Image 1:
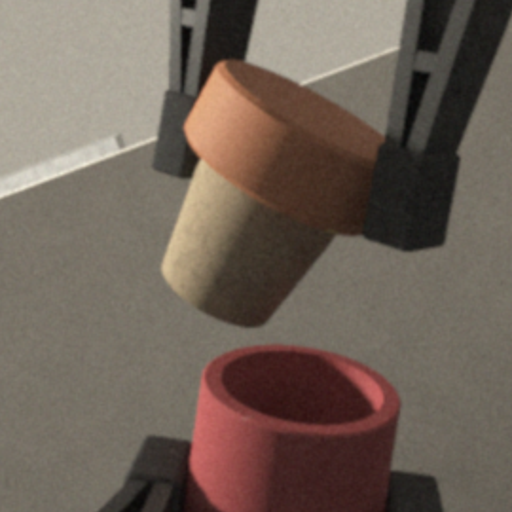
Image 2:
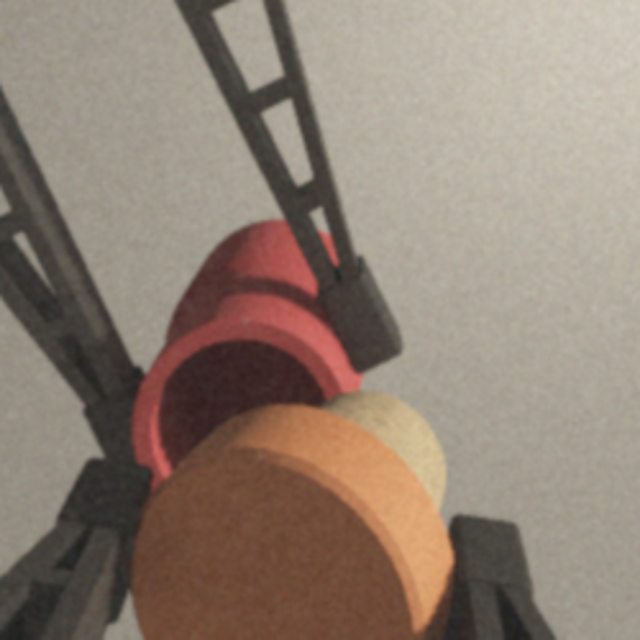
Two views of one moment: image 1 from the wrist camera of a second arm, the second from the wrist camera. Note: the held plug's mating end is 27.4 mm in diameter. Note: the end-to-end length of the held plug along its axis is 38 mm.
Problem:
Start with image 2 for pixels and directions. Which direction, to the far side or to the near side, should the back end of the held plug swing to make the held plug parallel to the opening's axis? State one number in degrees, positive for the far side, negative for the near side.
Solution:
-10
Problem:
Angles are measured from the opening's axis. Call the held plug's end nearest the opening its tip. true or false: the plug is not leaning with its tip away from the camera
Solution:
true
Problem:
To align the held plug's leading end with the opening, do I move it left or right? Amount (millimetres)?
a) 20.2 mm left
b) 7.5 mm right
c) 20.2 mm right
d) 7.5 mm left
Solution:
a
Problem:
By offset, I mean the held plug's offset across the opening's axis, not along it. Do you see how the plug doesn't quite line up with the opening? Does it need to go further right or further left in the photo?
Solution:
It needs to go further left.
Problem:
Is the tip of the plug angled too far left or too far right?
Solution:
Too far right
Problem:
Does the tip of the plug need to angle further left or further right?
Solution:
Further left
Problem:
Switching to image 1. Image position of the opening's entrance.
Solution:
(302,384)
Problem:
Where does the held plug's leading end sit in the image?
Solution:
(216,290)
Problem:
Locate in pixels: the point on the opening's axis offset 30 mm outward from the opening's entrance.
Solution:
(327,215)
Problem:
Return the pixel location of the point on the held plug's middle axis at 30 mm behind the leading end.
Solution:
(295,149)
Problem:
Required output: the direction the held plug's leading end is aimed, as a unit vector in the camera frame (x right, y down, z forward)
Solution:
[-0.48, 0.86, 0.14]
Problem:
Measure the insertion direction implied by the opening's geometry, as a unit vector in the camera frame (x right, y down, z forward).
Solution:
[-0.14, 0.98, 0.10]
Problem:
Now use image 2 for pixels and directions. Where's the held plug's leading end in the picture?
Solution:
(373,463)
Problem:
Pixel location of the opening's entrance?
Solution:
(241,430)
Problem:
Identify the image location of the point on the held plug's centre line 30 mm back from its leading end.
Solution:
(293,574)
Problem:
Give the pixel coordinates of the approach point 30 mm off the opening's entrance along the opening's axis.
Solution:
(218,508)
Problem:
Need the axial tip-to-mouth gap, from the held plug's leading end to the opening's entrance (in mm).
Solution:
10.8 mm
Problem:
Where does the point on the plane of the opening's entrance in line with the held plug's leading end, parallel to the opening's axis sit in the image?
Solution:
(373,437)
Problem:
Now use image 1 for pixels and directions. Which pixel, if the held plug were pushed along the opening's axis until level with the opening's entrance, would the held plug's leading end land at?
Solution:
(208,347)
